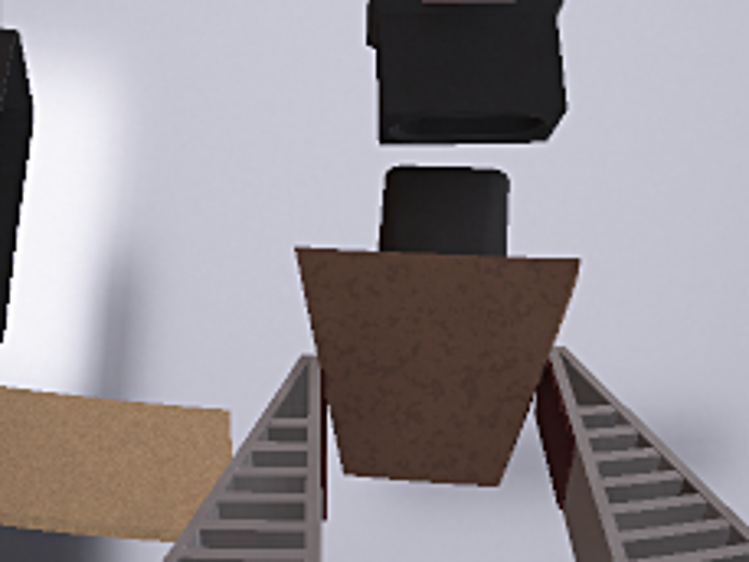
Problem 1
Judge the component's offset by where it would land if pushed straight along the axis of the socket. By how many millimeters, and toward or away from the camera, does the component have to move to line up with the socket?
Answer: 10.1 mm toward the camera.

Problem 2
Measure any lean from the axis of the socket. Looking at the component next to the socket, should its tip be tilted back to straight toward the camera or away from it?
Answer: Its tip should be tilted back toward the camera.

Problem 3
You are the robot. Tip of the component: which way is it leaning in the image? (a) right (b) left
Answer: a

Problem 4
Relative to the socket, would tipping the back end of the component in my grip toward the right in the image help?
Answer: Yes

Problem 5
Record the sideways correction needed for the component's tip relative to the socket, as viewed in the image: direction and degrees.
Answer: Left, 7°

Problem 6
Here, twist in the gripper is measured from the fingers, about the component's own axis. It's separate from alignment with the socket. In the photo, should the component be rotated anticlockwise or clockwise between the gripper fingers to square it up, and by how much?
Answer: It should be rotated 11° clockwise between the fingers.

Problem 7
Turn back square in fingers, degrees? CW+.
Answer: +11°

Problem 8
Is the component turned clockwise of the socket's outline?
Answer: No.

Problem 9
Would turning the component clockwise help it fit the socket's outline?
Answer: Yes.

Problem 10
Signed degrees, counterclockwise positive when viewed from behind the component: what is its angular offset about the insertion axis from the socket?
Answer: +11

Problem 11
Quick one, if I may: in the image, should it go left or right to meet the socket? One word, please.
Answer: right

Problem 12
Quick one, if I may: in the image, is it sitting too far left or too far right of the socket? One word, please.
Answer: left

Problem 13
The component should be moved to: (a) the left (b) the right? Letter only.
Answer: b
